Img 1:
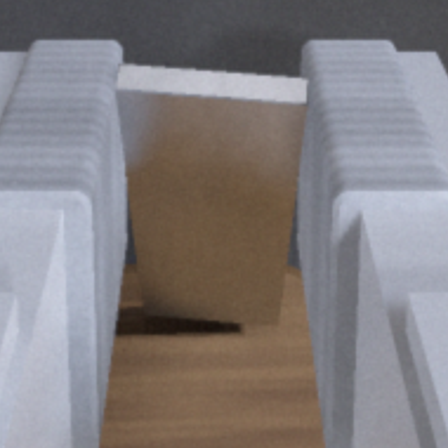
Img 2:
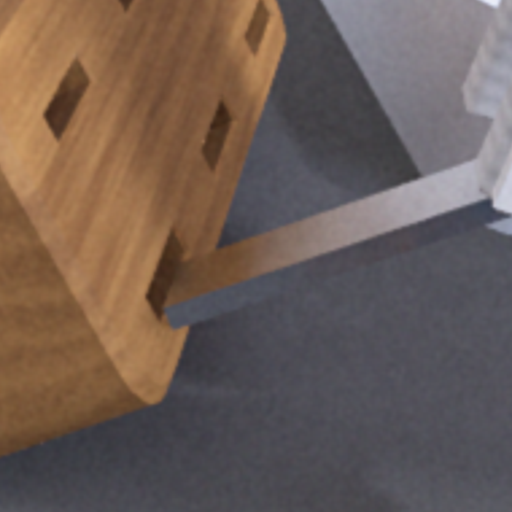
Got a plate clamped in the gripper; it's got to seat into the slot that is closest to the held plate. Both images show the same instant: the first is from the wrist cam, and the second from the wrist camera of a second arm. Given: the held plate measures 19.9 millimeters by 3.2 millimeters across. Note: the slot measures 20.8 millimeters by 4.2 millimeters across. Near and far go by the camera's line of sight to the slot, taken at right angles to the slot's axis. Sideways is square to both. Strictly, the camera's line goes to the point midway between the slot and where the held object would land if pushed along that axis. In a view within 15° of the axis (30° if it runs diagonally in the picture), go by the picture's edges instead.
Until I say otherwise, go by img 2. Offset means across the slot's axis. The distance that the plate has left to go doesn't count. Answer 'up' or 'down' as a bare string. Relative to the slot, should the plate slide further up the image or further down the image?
up
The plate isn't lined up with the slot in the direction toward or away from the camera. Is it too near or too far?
Too near
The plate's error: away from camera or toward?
Toward the camera.
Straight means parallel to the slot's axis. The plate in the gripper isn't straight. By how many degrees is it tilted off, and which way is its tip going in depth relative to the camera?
9°, tip toward the camera
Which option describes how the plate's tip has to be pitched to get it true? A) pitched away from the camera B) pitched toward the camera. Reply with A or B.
A
